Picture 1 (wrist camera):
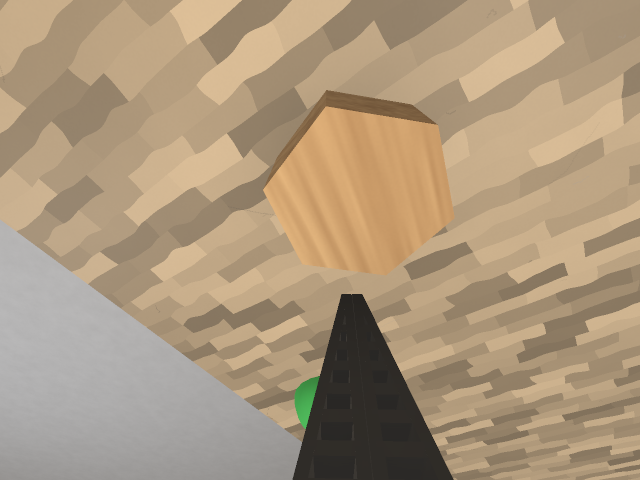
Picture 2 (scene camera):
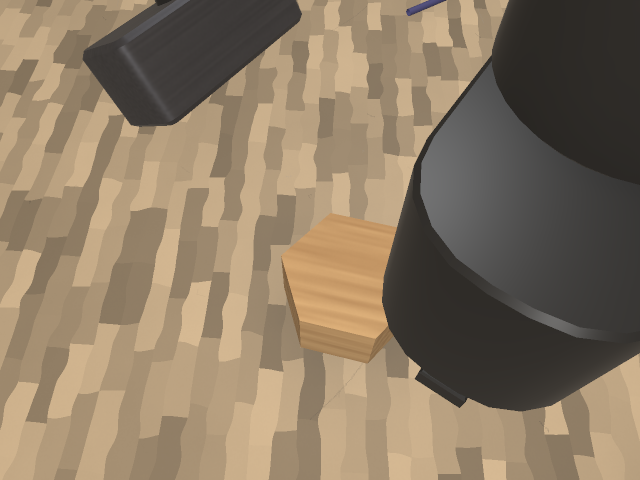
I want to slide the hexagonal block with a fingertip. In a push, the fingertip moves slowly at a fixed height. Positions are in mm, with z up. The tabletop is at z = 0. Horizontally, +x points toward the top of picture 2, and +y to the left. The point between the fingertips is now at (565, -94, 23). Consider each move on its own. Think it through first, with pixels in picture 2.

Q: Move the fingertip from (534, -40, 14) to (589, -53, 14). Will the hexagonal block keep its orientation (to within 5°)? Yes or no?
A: Center of mass: (348, 287)
Path: (319, 422) to (349, 297)
Looking along the push, its line passes 1 mm right of the center of mass.
That leaves almost no lever to turn it.
Answer: Yes

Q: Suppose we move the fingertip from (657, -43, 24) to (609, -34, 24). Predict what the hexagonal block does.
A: Center of mass: (348, 287)
Path: (325, 166) to (307, 247)
Looking along the push, its line passes 21 mm right of the center of mass.
Pushing on the right turns it counterclockwise.
Answer: It slides, and turns counterclockwise by about 10° (seen from above).

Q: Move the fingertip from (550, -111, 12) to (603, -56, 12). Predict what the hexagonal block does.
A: Center of mass: (348, 287)
Path: (488, 384) to (354, 272)
Looking along the push, its line passes 9 mm right of the center of mass.
Pushing on the right turns it counterclockwise.
Answer: It slides, and turns counterclockwise by about 25° (seen from above).
